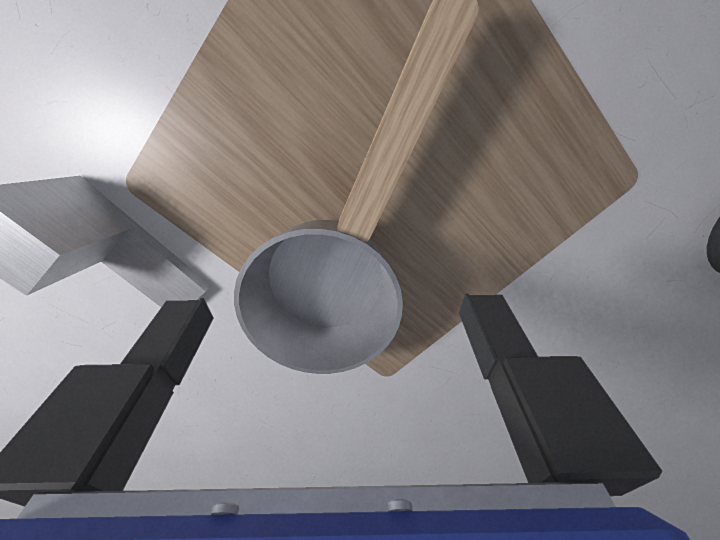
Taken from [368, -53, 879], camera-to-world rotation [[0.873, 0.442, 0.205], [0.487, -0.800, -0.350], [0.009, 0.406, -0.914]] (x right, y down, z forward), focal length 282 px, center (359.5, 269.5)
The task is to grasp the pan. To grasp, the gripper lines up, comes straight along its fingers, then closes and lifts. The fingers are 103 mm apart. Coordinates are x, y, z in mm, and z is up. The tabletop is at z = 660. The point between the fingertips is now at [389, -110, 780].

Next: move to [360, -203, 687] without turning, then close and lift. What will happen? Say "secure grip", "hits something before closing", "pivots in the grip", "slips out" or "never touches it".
pivots in the grip
